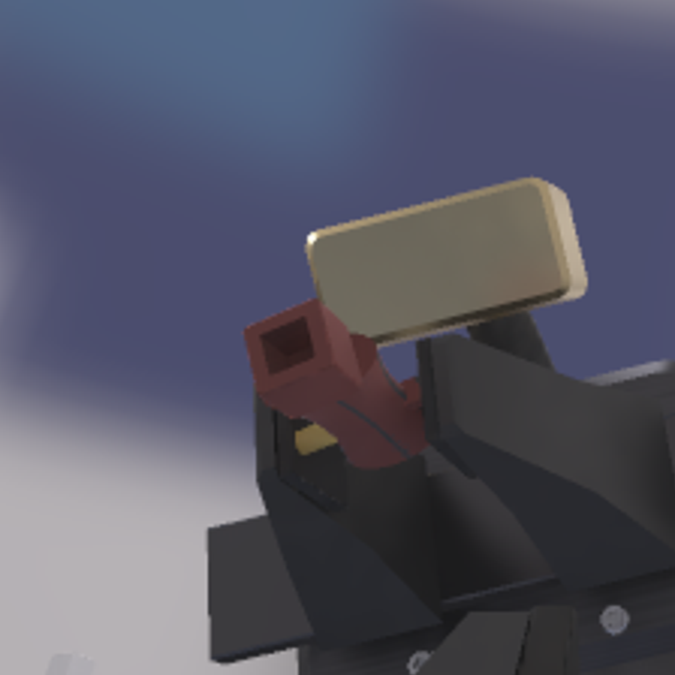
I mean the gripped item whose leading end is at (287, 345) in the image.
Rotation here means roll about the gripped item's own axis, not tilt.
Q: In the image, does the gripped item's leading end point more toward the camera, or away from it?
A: toward
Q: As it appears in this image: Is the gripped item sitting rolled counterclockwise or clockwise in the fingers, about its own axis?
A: counterclockwise
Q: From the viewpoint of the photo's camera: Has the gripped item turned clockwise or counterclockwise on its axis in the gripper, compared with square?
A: counterclockwise
